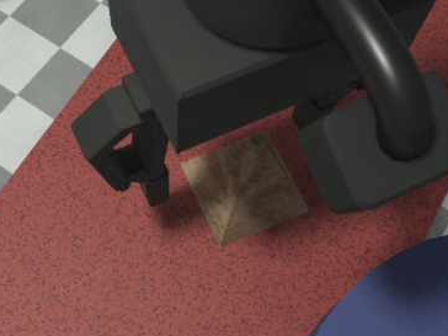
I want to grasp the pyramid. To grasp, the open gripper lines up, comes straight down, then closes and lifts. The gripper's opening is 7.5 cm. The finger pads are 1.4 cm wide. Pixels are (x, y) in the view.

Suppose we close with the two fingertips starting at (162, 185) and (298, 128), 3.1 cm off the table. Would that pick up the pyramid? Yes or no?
Yes
